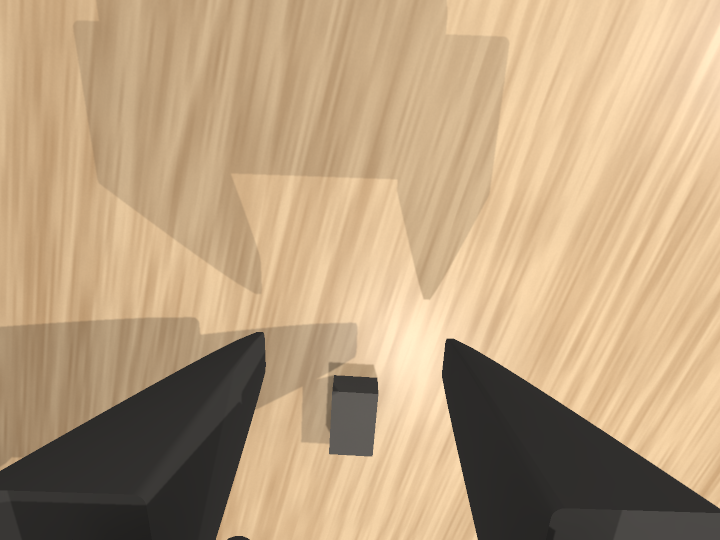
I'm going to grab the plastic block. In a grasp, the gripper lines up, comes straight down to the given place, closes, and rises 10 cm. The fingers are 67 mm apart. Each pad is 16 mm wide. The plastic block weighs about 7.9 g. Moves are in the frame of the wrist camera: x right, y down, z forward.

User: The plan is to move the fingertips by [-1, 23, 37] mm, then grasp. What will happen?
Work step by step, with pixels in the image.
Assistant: Open fingertips: [281, 386] and [426, 390]
Their height above the table: 3 mm
Way in: clear.
The fingers overlap it by 10 mm from their tips.
Width at the pads: 20 mm
Once gripped, the pads press on it head-on.
Weight: about 7.9 g
Center of mass: [353, 415], 13 mm horizontally from the middle of where it's gripped
The pads can hold that.
Answer: It's held firmly, and lifts cleanly.

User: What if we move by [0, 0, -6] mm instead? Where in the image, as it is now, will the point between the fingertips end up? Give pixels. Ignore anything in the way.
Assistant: [354, 357]
